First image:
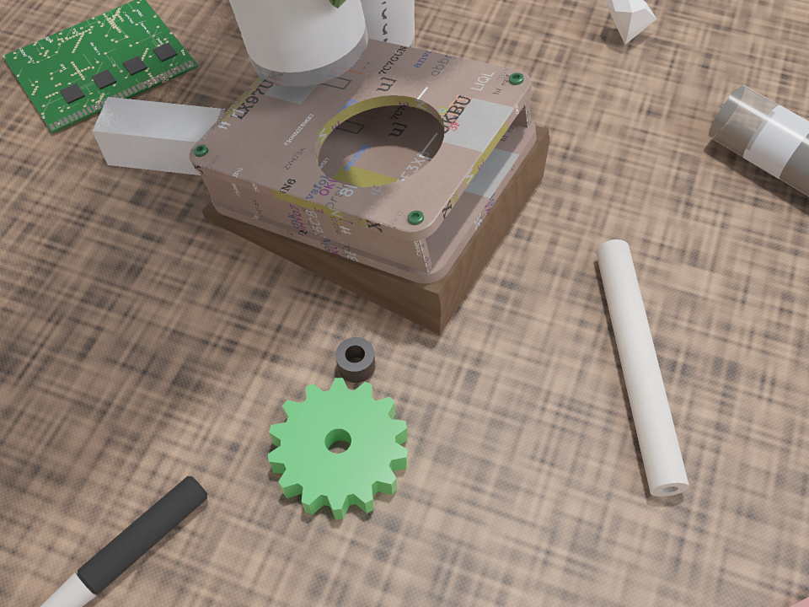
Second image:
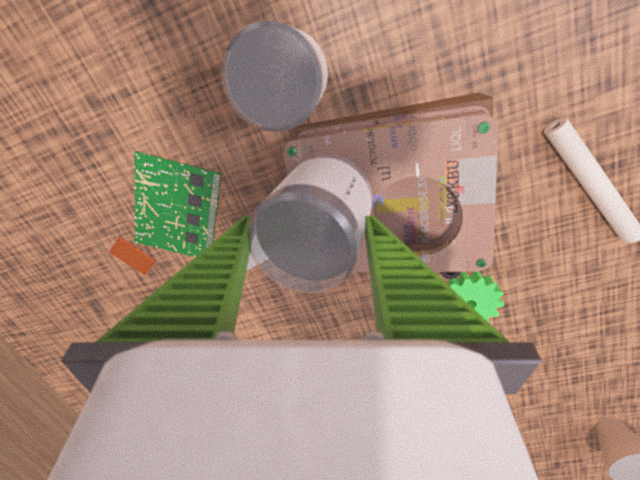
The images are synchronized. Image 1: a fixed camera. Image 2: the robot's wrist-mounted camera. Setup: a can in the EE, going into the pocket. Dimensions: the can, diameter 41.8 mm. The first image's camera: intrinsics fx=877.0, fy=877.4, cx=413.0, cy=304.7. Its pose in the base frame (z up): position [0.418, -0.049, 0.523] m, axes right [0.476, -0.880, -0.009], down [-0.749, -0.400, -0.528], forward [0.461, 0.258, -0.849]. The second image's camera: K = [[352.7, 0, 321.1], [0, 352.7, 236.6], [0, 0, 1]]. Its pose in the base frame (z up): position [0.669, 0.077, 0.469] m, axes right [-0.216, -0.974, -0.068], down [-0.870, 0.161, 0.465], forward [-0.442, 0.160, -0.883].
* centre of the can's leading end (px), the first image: (310, 52)
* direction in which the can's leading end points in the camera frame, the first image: [0.15, 0.60, 0.78]
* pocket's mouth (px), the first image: (378, 139)
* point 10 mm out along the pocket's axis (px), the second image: (415, 227)
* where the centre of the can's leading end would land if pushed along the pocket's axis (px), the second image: (335, 187)

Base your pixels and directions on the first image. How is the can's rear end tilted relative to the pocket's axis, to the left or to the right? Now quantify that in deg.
right, 2°
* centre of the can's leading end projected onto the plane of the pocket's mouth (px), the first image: (319, 78)
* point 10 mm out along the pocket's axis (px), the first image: (372, 116)

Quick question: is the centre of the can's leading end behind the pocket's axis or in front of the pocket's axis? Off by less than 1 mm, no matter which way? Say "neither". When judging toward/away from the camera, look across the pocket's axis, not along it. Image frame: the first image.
behind

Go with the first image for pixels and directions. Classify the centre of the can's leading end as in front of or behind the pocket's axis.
behind
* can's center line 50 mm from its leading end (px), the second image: (300, 246)
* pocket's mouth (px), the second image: (415, 218)
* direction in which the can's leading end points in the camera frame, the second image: [0.23, -0.47, 0.85]
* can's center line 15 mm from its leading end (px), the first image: (300, 15)
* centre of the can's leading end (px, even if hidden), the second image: (329, 195)
